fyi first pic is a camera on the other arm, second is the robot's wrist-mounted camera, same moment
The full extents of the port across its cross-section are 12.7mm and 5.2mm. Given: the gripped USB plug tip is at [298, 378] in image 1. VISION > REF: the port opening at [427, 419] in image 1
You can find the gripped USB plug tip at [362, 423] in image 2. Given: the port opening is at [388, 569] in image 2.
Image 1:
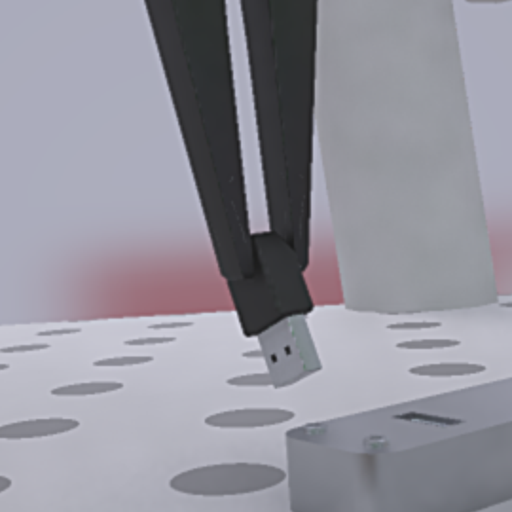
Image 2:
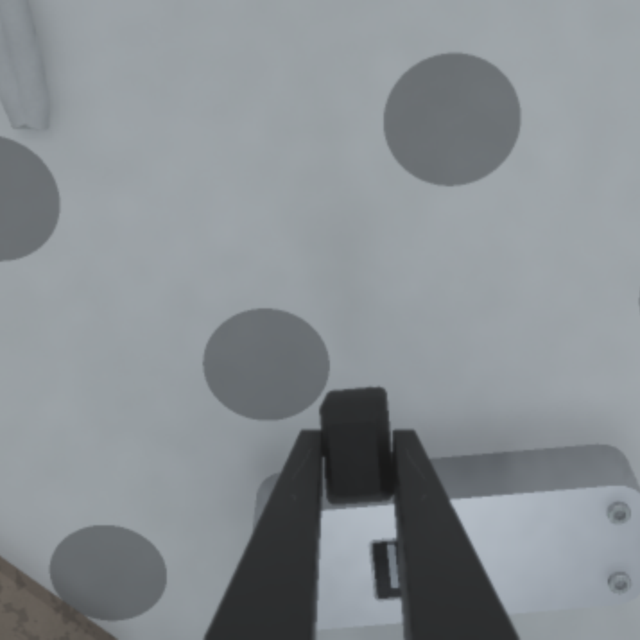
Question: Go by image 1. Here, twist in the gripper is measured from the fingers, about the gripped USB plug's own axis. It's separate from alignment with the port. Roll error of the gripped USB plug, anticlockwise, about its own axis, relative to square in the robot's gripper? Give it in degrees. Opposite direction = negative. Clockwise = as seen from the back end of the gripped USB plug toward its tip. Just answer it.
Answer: +5

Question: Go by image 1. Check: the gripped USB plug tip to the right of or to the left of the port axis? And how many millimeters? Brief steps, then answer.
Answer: Tip at [298, 378], port at [427, 419]
Gap along the axis ≈ 4.2 mm
Pushed straight in, it lands at [299, 399]
Its miss has a component of 125.6 px to the left
Scale that way ≈ 5.29 px/mm
Offset = 125.6 / 5.29 = 23.7 mm
Answer: Left, 23.7 mm

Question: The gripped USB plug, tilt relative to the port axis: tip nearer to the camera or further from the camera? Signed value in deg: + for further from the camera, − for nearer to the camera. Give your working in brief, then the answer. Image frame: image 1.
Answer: If it were straight, the gripped USB plug would be seen about 80° from end-on
It's seen about 97° from end-on
Its back end leans 97 - 80 = 17° further from the camera, so its tip points nearer to the camera
Answer: -17

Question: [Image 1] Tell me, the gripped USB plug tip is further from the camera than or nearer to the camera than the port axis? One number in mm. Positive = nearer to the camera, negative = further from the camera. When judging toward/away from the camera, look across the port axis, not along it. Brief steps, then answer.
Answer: Image 1: tip at [298, 378], port at [427, 419]
Image 2: tip at [362, 423], port at [388, 569]
Let g be the gap along the axis, d the offset away from image 1's camera, and s the offset to the right in image 1
s ≈ -23.8 mm
In image 1 it looks 8.9 mm out along the axis: 0.98 g + 0.22 d + 0.01 s = 8.9
In image 2 it looks -23.6 mm out along the axis: 0.63 g - 0.59 d + 0.5 s = -23.6
Solving: g = 3.9 mm, d = 24.0 mm
Answer: -24.0
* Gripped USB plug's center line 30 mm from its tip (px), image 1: [252, 245]
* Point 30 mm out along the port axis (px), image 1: [416, 250]
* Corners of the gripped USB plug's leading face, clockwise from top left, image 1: [274, 389], [306, 372], [323, 368], [290, 385]
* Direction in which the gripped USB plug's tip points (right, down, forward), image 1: [0.30, 0.92, -0.26]
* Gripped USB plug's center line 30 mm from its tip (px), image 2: [354, 458]
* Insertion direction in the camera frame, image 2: [-0.01, -0.35, 0.94]
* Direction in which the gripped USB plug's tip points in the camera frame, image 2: [0.05, 0.04, 1.00]
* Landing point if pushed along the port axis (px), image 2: [362, 410]

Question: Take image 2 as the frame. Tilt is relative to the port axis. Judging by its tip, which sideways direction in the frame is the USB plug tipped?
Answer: Right

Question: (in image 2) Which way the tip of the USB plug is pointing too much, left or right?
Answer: It points too much to the right.
